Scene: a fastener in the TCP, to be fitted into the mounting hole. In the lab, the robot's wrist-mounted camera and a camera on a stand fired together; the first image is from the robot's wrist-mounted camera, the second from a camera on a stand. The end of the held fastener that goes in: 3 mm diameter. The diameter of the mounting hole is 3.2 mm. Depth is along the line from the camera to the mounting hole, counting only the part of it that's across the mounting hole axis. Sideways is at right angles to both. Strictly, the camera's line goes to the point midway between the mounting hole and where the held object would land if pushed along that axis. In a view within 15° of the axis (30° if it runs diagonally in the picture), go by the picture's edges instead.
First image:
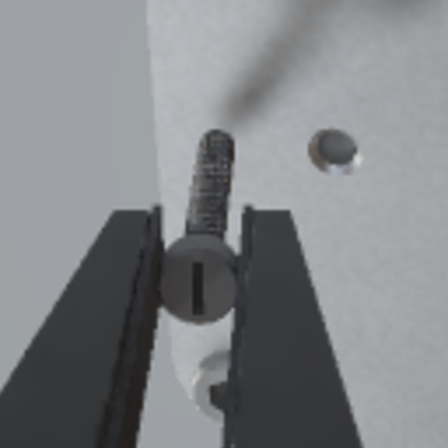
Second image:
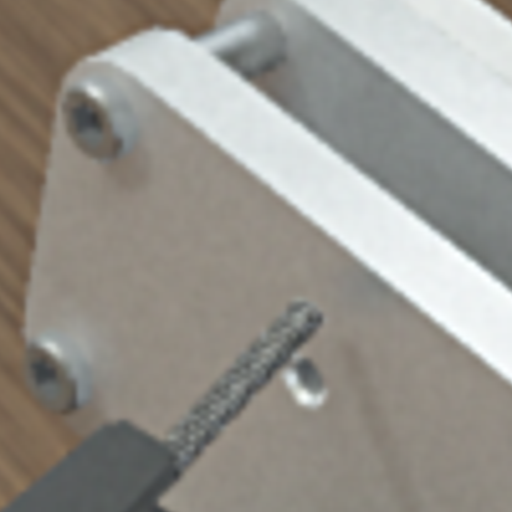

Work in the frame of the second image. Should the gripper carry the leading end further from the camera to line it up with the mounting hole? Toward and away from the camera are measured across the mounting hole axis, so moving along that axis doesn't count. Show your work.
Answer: The second image: leading end at (309,310), mounting hole at (304,379)
The first image: leading end at (216,145), mounting hole at (335,152)
Let g be the gap along the axis, d the offset away from the second image's camera, and s the offset downward in the second image
s ≈ -4.5 mm
In the second image it looks -2.9 mm out along the axis: 0.82 g + 0.58 d = -2.9
In the first image it looks -8.8 mm across the axis (right is positive): 0.97 d + 0.24 s = -8.8
Solving: g = 2.1 mm, d = -8.0 mm
Answer: Yes
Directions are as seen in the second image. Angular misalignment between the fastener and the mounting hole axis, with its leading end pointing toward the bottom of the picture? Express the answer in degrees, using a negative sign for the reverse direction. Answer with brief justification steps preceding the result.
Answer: Leading end at (309,310)
10 mm back along its center line: (229,396)
If it were straight, that would be at (212,361)
The difference has a component of 38.0 px toward the bottom of the picture
At about 13.4 px/mm, that's 38.0 / 13.4 = 2.8 mm
Its tail end leans asin(2.8 / 10) = 16° that way, so its leading end points toward the top of the picture
Answer: -16
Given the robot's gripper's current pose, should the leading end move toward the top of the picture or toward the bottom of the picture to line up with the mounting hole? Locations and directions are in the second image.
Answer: Down
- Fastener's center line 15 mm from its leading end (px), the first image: (207,219)
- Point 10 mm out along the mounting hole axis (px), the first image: (305,220)
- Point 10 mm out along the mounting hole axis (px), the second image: (208,430)
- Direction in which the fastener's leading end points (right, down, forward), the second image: [0.67, -0.65, 0.37]
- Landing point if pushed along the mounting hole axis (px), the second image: (330,299)
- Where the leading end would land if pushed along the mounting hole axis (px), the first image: (224,132)
